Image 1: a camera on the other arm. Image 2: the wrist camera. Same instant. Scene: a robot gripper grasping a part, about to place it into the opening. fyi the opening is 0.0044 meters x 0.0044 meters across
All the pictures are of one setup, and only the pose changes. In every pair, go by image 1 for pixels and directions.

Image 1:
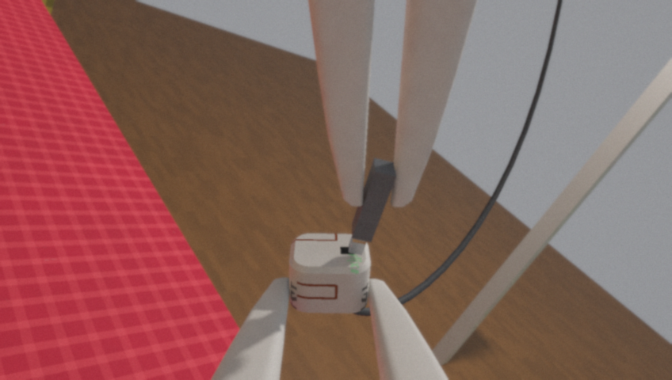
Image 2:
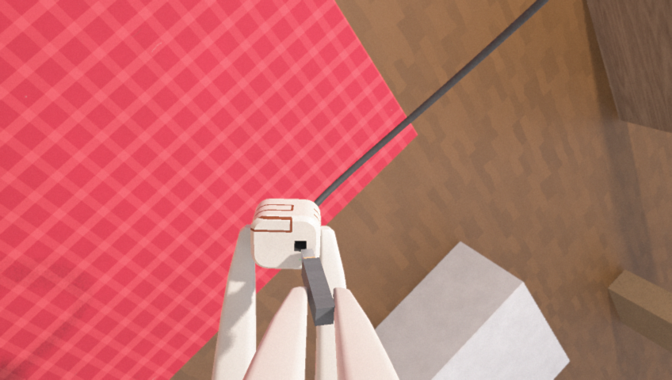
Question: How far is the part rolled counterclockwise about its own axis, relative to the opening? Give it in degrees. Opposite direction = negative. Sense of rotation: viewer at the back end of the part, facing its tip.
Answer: -2

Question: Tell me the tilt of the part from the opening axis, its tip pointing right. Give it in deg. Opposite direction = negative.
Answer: -13

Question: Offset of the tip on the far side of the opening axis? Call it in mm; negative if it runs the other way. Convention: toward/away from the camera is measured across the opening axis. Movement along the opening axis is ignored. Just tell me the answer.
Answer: -1.8

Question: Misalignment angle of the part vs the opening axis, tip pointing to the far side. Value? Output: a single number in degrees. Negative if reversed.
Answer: 8

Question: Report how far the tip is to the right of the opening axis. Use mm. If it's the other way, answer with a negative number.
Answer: 2.4
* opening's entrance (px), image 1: (347, 250)
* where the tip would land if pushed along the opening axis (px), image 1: (354, 254)
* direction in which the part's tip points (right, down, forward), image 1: [-0.23, 0.80, 0.56]
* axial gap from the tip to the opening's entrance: 1.6 mm

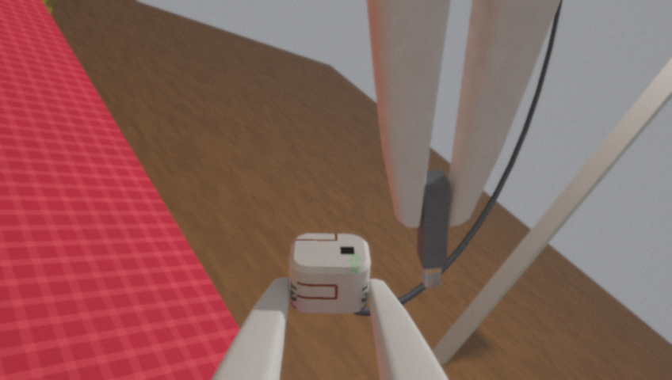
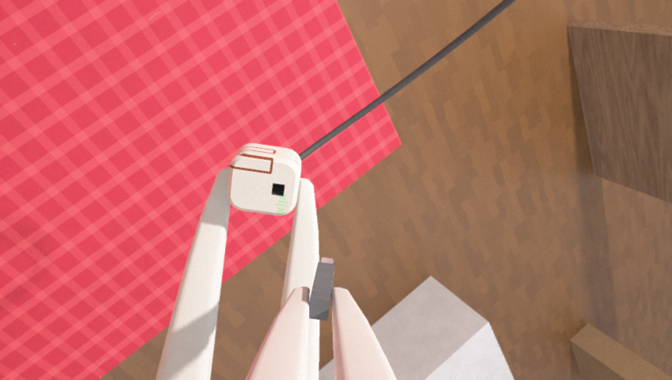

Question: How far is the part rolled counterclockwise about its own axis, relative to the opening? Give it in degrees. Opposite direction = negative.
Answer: 3

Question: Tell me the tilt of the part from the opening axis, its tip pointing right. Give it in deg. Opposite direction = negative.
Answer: 6

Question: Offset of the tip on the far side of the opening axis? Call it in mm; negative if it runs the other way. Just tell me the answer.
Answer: -19.3

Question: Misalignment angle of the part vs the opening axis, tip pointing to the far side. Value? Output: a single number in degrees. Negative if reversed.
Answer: 1

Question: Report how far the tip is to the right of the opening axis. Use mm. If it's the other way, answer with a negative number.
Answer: 24.4
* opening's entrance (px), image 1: (347, 250)
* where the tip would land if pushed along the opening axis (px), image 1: (428, 299)
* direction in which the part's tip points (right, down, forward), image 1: [0.07, 0.90, 0.44]
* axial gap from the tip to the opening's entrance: 5.5 mm

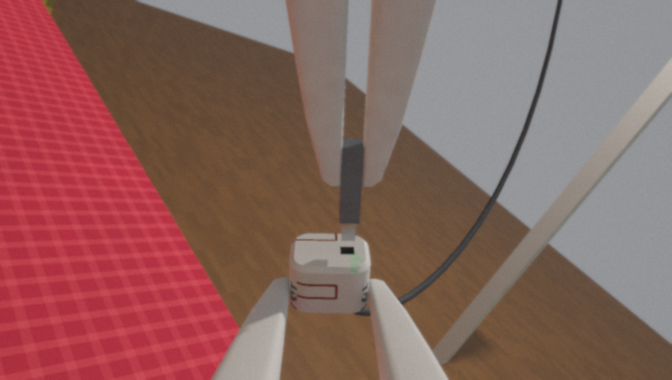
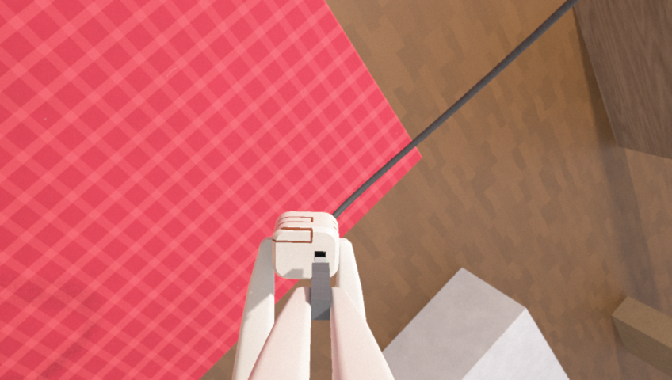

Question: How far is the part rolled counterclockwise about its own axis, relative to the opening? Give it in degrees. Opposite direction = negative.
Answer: 0

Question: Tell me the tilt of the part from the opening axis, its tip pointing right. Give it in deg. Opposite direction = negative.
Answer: 0

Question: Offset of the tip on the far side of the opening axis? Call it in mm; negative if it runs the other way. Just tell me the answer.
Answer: 0.0

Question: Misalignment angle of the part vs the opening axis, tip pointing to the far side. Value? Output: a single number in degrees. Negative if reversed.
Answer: 0

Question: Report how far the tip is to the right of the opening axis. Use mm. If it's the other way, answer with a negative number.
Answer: 0.0
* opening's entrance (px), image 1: (347, 250)
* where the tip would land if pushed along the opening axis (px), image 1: (347, 250)
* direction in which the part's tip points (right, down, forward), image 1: [-0.03, 0.90, 0.44]
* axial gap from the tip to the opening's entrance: 4.6 mm

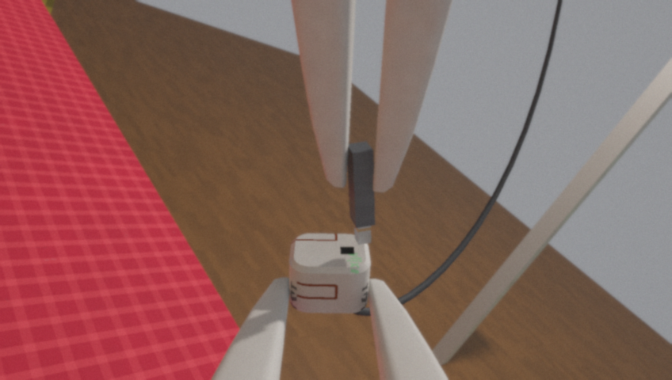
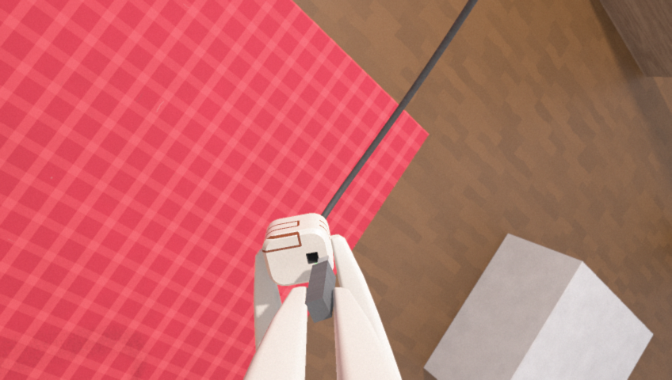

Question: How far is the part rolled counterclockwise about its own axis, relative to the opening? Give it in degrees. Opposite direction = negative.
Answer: 12

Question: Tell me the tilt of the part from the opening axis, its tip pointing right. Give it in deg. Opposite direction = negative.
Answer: 5

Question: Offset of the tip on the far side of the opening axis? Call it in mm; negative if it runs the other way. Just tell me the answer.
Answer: 0.0

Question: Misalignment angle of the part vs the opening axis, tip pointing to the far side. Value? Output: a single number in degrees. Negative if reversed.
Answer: 1

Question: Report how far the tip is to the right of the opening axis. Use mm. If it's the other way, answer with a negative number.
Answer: 4.6
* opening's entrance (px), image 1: (347, 250)
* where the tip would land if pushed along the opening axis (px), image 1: (362, 251)
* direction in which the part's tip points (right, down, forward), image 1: [0.06, 0.90, 0.44]
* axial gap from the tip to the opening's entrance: 3.9 mm
